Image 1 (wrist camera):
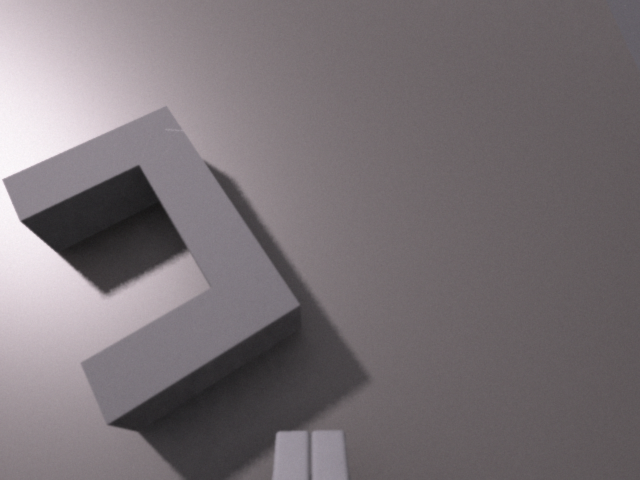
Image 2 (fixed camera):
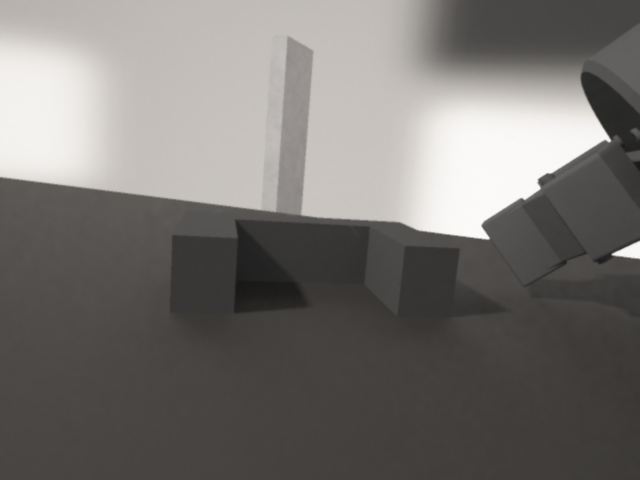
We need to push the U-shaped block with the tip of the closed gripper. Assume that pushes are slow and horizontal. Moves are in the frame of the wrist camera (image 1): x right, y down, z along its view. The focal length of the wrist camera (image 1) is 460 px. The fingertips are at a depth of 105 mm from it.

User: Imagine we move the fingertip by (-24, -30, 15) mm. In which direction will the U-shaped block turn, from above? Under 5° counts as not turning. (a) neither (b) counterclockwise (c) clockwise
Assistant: a

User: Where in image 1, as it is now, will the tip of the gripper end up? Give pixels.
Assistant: (221, 328)
